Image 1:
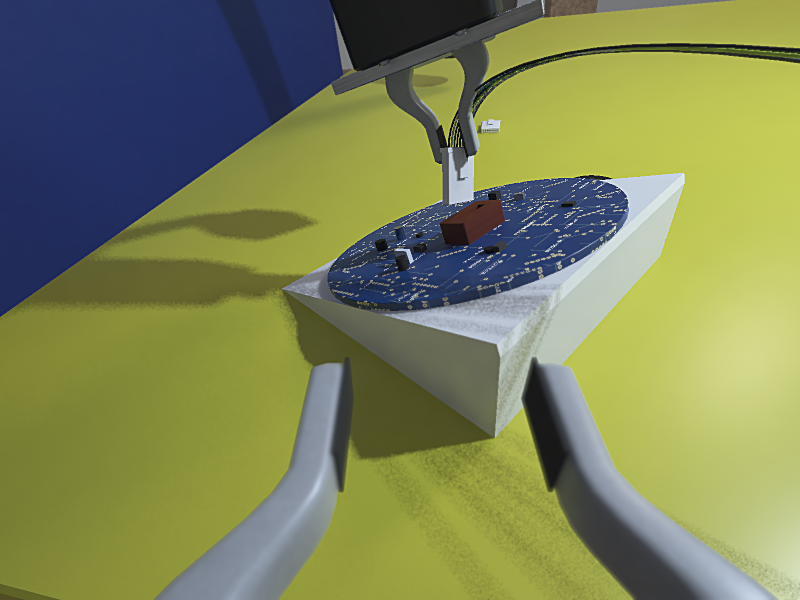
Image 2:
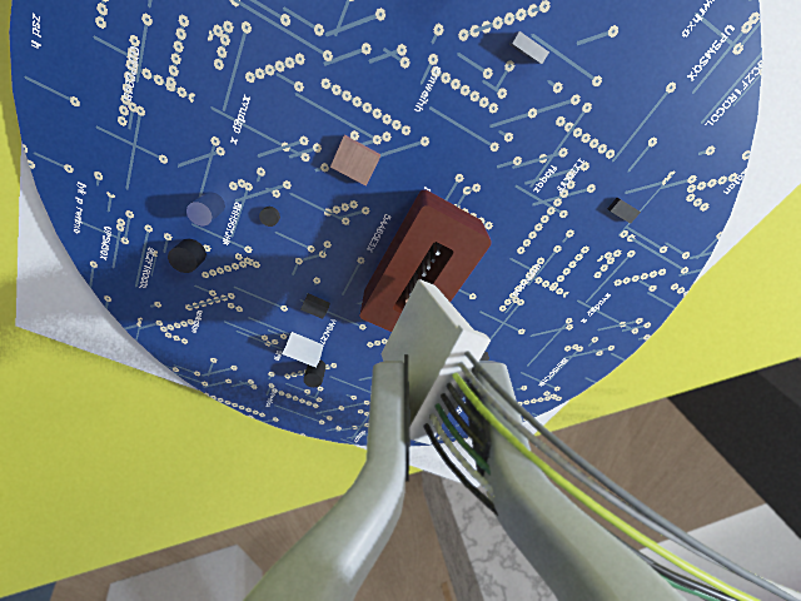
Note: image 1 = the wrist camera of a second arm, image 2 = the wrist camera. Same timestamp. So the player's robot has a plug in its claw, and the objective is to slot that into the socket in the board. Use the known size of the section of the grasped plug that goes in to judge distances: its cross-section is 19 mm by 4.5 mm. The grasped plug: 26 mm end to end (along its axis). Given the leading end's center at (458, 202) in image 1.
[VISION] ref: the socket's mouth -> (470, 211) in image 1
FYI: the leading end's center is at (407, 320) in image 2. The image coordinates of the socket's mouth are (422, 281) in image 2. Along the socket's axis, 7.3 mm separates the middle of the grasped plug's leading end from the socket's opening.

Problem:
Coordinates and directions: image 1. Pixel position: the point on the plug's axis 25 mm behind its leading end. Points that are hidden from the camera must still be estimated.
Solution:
(458, 150)

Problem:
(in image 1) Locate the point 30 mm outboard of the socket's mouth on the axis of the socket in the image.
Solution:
(455, 153)

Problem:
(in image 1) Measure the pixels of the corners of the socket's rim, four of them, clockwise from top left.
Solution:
(454, 218), (477, 204), (485, 204), (461, 218)

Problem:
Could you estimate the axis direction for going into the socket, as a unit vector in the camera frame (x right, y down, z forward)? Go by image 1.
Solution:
[0.31, 0.86, 0.40]

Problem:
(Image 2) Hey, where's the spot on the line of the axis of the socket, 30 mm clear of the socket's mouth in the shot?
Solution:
(428, 371)

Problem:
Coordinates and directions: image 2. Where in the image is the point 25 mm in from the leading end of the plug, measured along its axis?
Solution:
(443, 385)

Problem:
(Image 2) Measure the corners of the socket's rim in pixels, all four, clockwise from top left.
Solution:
(434, 240), (455, 251), (410, 317), (391, 309)

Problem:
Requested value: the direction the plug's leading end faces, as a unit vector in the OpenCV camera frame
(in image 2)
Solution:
[-0.21, -0.37, 0.91]

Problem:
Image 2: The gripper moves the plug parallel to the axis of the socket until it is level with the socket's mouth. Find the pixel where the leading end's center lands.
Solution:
(407, 302)

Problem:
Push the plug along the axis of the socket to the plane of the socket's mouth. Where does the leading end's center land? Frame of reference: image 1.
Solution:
(461, 216)

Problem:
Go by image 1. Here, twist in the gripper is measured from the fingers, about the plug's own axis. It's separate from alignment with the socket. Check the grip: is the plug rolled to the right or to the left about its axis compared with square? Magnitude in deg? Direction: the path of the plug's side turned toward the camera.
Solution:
left, 26°

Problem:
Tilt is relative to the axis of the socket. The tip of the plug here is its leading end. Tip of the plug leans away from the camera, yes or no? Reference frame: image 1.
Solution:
No

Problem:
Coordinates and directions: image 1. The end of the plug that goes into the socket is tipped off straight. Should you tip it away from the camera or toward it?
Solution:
away

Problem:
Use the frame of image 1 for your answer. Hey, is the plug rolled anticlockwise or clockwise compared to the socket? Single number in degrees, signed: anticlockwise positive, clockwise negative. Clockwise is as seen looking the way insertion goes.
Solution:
+1

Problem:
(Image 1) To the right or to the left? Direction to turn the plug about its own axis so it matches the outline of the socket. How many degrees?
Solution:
left, 1°

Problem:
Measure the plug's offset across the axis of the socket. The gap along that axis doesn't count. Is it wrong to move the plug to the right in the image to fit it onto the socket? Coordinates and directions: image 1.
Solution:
No

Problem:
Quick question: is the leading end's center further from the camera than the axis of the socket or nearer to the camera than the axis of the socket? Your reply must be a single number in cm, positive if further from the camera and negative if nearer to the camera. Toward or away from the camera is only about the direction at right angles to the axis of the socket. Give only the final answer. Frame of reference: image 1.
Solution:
-0.46
